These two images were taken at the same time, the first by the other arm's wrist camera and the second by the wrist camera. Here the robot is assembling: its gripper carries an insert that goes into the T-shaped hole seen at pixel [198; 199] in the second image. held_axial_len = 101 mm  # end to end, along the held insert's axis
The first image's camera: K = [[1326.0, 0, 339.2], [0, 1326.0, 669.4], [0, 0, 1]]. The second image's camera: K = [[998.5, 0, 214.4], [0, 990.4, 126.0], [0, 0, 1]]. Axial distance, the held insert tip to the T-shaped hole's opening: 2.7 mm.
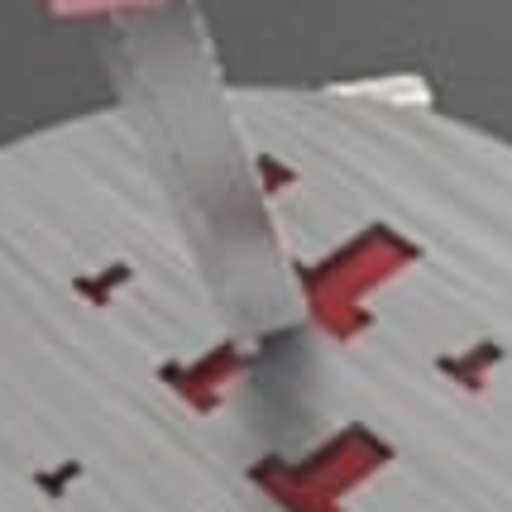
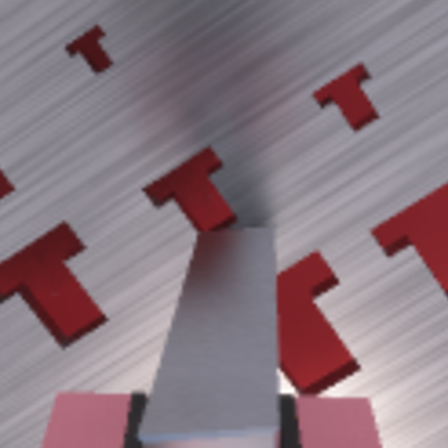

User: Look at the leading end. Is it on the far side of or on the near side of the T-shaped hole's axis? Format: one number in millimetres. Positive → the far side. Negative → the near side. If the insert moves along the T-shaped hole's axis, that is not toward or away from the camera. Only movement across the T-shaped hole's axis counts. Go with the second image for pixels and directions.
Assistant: +14
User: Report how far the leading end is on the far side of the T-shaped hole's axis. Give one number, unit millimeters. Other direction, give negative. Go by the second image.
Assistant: +14
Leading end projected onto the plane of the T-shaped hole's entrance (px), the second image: x=239, y=260
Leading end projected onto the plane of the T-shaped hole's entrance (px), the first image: x=273, y=328
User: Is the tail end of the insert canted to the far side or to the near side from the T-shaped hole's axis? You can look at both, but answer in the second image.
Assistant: Near side
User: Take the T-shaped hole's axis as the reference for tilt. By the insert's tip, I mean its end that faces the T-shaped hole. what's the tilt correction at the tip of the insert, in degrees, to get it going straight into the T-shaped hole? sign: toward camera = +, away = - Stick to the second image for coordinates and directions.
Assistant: +7°
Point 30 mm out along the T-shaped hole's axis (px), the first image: x=177, y=257
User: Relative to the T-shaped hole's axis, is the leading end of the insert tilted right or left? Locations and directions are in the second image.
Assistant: Right
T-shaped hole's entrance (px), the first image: x=210, y=370
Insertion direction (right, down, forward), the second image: [0.00, -0.24, 0.97]
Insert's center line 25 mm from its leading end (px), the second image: x=235, y=299
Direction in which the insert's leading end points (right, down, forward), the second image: [0.05, -0.13, 0.99]
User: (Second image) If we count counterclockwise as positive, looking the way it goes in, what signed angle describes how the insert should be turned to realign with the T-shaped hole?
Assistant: 29°
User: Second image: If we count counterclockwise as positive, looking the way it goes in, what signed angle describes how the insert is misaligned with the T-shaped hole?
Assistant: -29°
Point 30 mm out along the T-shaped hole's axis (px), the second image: x=196, y=250
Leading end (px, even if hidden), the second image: x=239, y=264
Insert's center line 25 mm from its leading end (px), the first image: x=234, y=231
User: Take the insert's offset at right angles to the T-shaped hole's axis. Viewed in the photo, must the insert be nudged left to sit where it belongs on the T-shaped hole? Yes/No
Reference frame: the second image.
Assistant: Yes
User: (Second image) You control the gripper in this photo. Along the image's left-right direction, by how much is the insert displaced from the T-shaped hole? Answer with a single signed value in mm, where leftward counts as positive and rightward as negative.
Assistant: -8 mm
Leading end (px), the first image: x=270, y=319
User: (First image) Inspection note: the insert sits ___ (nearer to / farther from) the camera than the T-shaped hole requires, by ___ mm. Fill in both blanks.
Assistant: Farther from, 7 mm
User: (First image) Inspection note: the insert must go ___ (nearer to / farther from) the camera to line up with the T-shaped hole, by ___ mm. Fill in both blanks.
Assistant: Nearer to, 7 mm
